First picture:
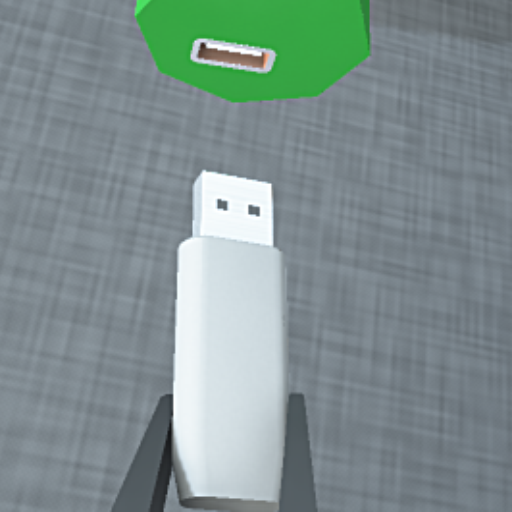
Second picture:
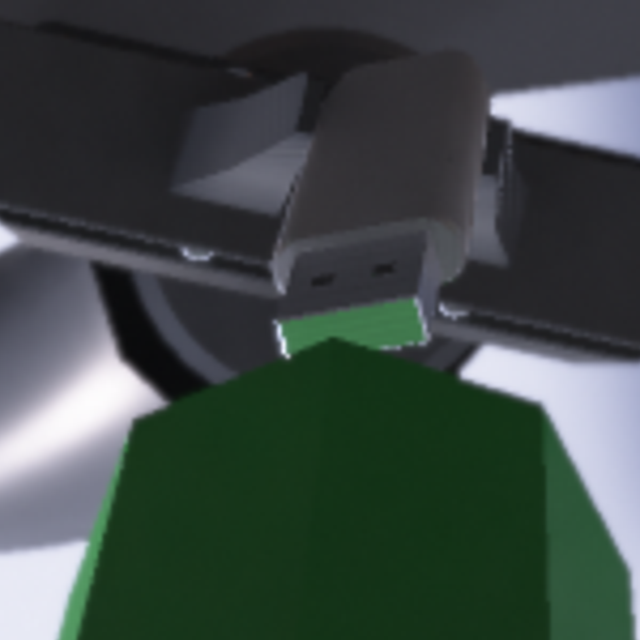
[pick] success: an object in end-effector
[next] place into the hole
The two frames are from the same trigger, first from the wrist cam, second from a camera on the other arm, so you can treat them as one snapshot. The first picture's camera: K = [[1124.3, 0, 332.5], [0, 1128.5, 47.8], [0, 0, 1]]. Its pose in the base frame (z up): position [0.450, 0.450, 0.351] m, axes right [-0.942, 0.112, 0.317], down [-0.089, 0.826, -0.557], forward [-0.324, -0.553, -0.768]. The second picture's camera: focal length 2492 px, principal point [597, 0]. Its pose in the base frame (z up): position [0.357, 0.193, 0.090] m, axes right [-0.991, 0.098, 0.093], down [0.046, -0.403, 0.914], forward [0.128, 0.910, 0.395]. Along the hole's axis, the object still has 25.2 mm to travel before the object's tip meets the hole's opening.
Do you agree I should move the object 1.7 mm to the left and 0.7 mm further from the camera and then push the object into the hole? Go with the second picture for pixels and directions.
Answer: No. Tilt the object's back end 3.6 degrees to the left, pivoting on its tip. Twist it 11.0 degrees anticlockwise, as seen from its back end. Then make that move, and push it straight in.
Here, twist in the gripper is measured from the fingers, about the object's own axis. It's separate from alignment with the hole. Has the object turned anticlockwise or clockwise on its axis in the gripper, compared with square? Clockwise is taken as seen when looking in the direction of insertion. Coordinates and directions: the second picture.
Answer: clockwise
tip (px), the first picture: [233, 182]
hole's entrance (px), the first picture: [233, 55]
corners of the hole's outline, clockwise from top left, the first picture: [200, 42], [269, 53], [264, 69], [196, 58]
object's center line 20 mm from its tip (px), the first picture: [232, 298]
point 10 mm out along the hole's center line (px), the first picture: [229, 102]
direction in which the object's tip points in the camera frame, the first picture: [-0.05, -0.80, 0.60]
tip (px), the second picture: [352, 332]
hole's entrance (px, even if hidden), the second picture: [309, 510]
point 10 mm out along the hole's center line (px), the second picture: [318, 436]
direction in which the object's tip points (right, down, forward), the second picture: [-0.03, 0.37, -0.93]
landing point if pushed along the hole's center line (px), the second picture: [333, 504]
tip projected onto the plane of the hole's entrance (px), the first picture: [242, 58]
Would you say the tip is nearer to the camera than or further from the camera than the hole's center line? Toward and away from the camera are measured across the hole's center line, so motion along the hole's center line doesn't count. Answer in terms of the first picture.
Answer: further
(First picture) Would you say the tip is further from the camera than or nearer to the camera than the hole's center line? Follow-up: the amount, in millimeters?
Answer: further, 0.6 mm
